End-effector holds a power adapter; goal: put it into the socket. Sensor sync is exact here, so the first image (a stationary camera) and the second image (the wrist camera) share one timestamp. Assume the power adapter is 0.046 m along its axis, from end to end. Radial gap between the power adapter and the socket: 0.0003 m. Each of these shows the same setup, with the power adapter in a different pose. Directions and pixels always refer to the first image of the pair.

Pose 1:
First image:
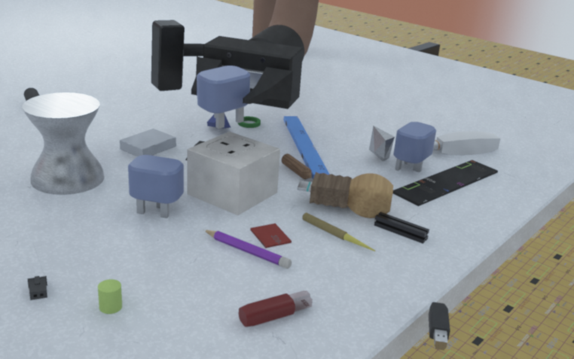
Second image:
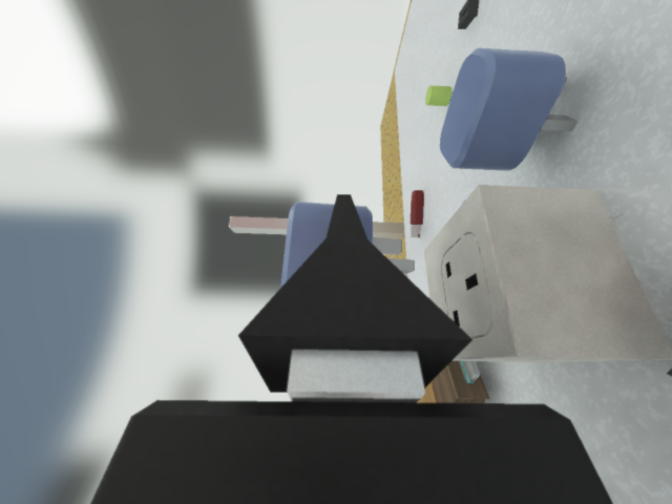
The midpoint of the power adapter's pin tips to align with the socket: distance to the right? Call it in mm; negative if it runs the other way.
7.4
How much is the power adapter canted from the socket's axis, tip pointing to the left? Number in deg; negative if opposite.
-1
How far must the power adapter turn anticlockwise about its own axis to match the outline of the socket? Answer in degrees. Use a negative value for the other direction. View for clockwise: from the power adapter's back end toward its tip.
13
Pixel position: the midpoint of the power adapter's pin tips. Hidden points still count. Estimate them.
[223, 121]
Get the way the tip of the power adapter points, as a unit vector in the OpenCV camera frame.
[-0.05, 0.88, 0.47]
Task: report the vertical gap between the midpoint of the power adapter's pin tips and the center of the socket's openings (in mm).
24.0 mm

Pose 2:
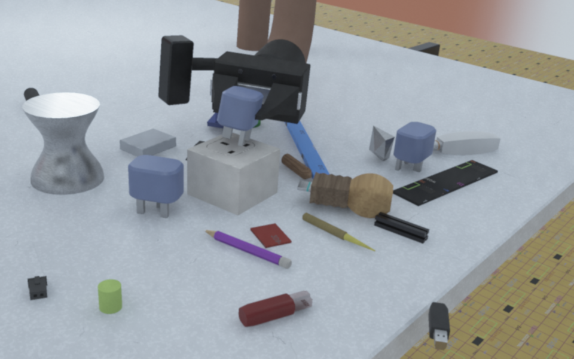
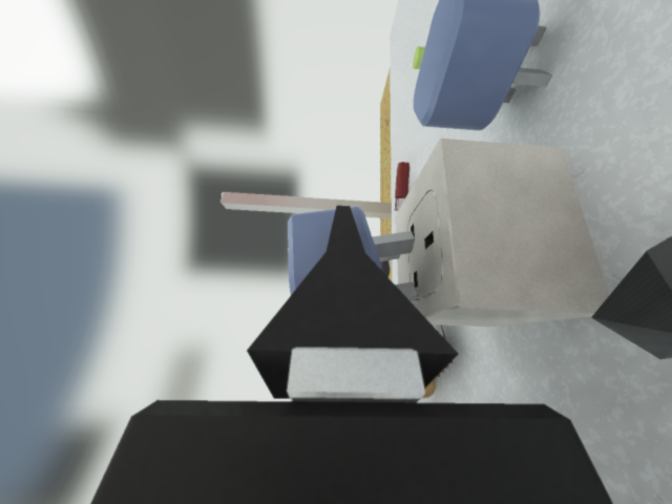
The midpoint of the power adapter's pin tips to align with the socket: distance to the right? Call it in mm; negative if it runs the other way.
-2.6
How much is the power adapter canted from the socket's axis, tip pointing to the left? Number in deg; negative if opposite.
9
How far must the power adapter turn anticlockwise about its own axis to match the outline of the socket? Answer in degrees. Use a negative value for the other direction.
-23
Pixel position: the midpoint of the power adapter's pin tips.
[233, 140]
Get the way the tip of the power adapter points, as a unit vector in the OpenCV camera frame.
[-0.22, 0.92, 0.31]
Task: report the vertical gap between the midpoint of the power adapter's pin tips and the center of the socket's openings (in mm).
5.0 mm

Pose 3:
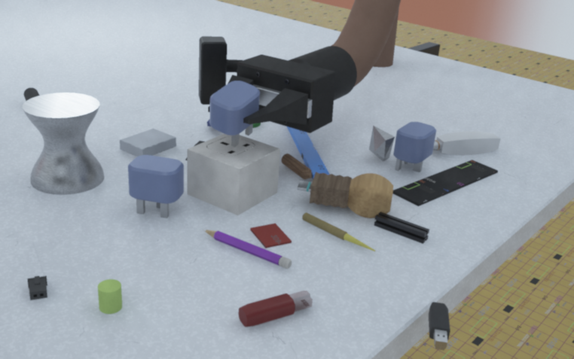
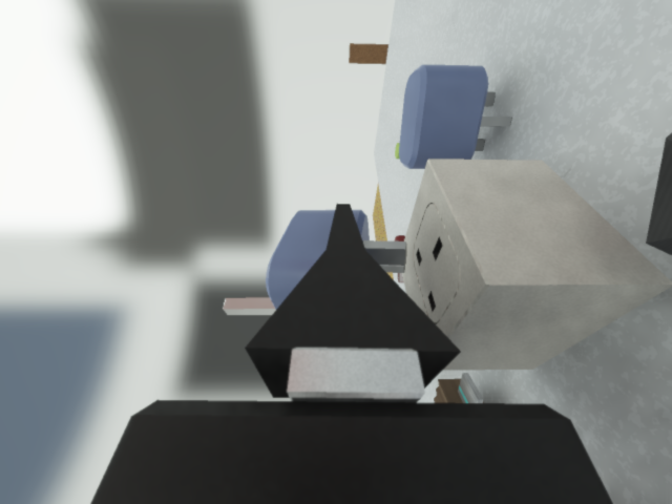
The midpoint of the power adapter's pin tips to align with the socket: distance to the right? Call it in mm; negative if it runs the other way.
-2.0
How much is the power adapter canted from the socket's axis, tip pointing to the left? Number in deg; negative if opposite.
1
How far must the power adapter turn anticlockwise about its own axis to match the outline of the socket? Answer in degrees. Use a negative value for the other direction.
-4
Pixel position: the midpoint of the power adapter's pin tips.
[233, 135]
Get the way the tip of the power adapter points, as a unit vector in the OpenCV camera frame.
[-0.09, 0.76, 0.64]
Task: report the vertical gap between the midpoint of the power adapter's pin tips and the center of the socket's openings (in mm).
9.9 mm

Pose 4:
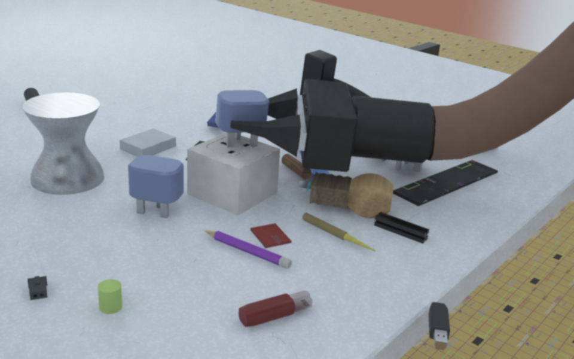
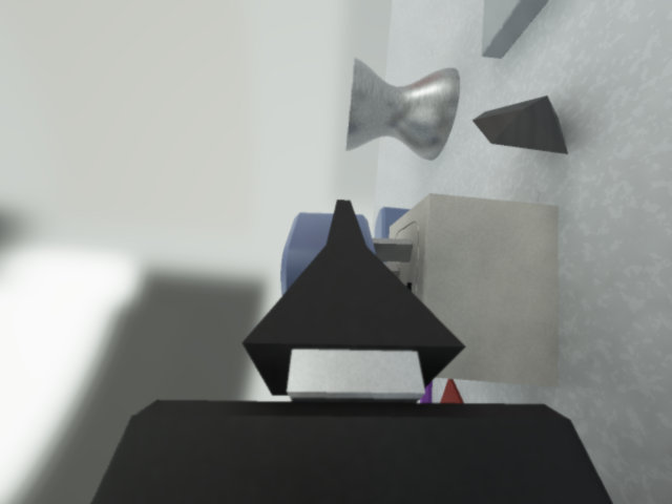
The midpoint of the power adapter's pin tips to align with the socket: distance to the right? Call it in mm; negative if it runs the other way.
-7.7
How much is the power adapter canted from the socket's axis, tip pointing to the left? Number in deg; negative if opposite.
2
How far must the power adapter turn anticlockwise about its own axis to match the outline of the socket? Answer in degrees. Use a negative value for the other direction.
37
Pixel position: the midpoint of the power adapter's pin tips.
[239, 141]
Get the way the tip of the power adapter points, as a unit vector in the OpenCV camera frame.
[-0.11, 0.88, 0.47]
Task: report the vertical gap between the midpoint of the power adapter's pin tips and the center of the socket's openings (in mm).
1.1 mm

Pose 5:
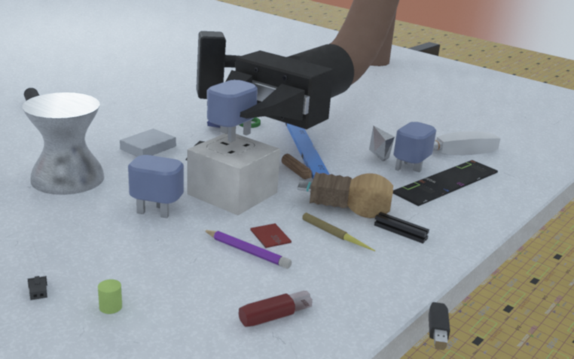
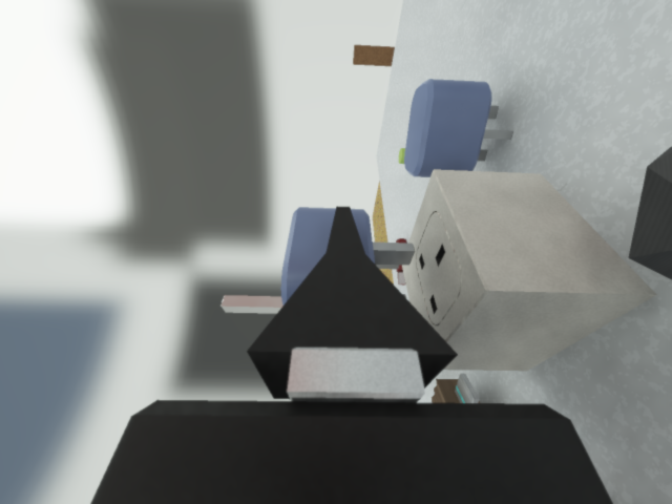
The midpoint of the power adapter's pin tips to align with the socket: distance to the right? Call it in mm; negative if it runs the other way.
0.0
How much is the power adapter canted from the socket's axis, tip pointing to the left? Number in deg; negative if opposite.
0
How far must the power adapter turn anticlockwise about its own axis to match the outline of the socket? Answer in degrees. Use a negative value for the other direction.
0
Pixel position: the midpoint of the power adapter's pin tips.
[231, 134]
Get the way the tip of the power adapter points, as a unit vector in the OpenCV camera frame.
[-0.07, 0.90, 0.44]
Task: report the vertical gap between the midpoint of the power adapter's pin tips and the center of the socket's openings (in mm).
10.8 mm
